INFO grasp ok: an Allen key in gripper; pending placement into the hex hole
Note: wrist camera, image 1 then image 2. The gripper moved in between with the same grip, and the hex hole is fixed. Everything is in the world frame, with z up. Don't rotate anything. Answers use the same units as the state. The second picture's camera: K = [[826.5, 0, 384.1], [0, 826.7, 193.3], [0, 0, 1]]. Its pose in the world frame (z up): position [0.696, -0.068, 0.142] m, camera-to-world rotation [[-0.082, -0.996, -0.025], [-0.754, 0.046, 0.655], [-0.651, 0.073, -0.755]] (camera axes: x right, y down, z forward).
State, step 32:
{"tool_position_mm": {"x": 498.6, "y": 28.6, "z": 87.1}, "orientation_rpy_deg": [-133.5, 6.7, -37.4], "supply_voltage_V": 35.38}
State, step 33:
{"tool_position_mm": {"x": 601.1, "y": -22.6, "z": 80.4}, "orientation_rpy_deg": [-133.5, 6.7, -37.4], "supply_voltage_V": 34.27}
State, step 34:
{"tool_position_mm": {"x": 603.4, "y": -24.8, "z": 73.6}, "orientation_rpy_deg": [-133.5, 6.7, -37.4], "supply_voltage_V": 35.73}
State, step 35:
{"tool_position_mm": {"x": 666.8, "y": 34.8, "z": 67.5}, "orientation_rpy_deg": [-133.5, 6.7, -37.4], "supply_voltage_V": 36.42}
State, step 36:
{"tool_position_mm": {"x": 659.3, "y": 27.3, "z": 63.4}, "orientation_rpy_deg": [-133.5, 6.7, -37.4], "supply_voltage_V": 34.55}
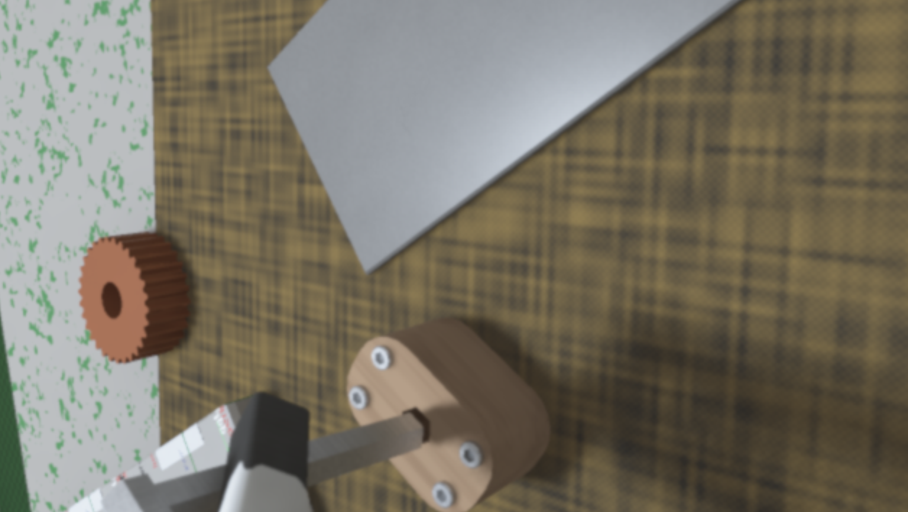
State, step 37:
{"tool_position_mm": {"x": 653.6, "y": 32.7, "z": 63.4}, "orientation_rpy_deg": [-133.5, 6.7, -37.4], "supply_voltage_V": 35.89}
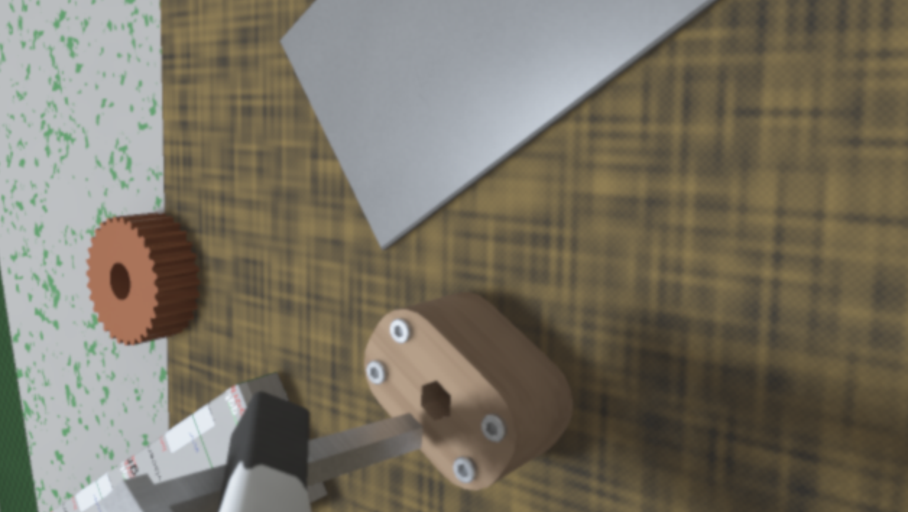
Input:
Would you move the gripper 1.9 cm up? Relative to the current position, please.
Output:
{"x": 0.0, "y": 0.0, "z": 19.0}
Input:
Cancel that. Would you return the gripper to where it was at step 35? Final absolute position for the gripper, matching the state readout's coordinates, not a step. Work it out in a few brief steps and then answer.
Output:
Now at {"x": 653.6, "y": 32.7, "z": 63.4}
Move by {"x": 13.2, "y": 2.1, "z": 4.1}
x: 653.6 + 13.2 = 666.8
y: 32.7 + 2.1 = 34.8
z: 63.4 + 4.1 = 67.5
Final answer: {"x": 666.8, "y": 34.8, "z": 67.5}
